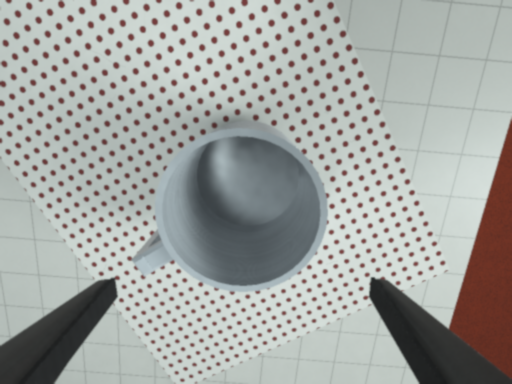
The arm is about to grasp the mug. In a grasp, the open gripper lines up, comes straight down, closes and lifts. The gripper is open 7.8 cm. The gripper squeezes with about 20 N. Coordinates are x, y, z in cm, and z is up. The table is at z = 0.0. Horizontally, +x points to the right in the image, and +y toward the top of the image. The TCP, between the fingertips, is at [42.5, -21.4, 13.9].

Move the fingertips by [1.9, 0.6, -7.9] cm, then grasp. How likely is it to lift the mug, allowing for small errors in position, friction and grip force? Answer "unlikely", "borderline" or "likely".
likely

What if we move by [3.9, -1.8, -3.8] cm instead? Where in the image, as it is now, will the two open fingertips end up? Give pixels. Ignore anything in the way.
[248, 273] and [424, 273]

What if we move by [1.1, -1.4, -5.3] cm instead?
[192, 250] and [351, 249]

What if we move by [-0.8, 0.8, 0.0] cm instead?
[88, 262] and [345, 262]

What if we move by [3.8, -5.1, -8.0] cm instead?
[249, 287] and [379, 287]

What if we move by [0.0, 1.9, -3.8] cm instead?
[152, 194] and [341, 193]
